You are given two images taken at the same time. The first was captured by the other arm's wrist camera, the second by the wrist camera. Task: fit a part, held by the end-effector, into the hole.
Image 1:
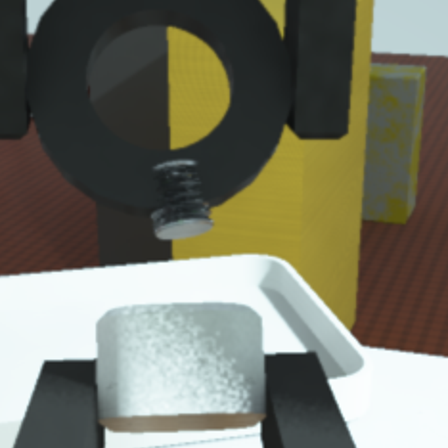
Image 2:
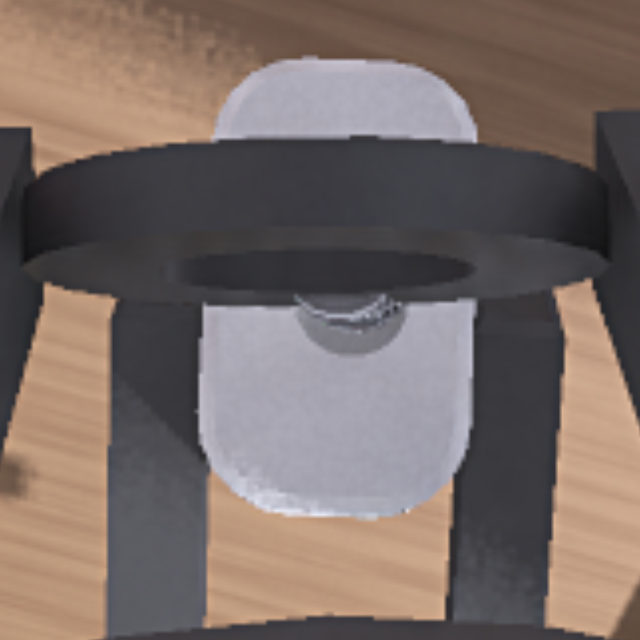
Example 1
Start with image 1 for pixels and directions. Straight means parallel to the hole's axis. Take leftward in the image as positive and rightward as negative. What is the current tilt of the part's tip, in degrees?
-8°

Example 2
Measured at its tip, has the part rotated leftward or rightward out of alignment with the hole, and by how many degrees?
Rightward, 8°
